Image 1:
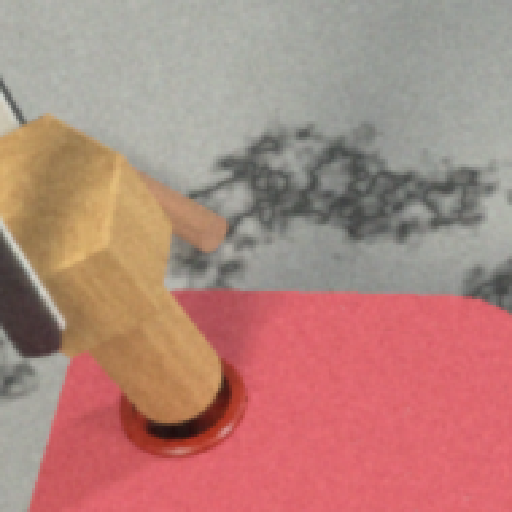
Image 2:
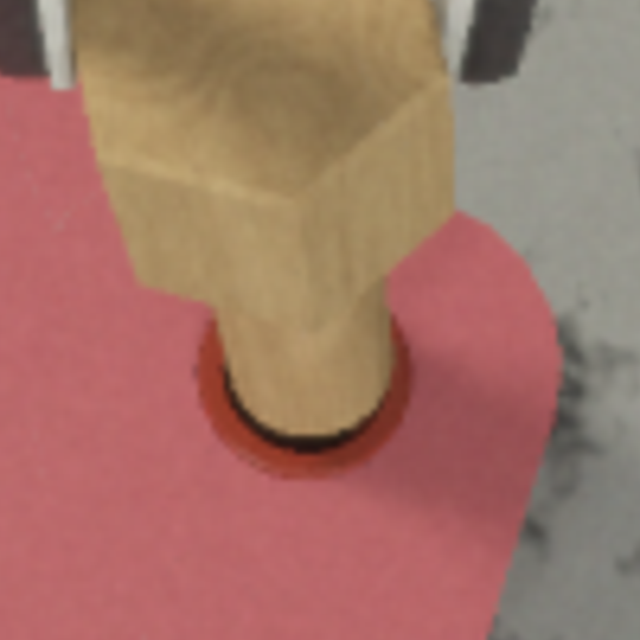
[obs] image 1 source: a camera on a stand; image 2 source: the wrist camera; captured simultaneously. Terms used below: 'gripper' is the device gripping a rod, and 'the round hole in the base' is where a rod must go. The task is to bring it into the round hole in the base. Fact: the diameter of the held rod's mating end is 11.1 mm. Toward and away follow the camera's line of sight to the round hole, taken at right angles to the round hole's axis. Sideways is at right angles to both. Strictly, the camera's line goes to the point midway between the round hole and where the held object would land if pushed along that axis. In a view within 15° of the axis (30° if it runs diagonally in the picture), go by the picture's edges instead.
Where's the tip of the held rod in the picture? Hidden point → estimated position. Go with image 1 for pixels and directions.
x=179, y=383

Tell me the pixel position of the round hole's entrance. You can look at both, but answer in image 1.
x=181, y=399

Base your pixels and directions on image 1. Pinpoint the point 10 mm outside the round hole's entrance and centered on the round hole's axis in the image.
x=164, y=349

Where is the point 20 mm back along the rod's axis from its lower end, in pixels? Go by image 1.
x=121, y=312

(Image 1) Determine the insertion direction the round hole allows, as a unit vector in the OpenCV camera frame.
[0.06, 0.64, 0.77]

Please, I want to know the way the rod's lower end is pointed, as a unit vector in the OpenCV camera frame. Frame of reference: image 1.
[0.16, 0.44, 0.88]

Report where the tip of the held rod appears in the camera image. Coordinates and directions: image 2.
x=312, y=365

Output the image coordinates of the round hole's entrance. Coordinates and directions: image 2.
x=306, y=370

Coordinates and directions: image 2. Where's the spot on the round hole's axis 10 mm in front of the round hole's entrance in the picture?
x=326, y=338

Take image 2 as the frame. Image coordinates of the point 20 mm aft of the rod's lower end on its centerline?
x=291, y=246

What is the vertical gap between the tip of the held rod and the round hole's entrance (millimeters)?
3 mm

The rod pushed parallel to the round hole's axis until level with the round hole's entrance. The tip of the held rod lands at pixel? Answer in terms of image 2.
x=306, y=375

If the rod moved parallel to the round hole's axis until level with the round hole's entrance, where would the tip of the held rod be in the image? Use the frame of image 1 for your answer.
x=184, y=399

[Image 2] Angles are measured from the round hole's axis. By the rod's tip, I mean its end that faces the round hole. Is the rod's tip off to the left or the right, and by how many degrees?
The right, 11°

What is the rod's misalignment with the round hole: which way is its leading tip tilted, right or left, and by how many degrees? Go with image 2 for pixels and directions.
Right, 11 degrees

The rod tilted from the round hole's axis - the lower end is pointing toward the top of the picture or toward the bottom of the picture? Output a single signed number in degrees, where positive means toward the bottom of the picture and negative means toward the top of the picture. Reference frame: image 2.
9

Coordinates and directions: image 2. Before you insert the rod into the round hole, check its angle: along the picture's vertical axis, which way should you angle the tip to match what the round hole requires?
Up

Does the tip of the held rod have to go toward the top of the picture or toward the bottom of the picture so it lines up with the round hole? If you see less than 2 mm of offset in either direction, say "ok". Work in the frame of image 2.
ok
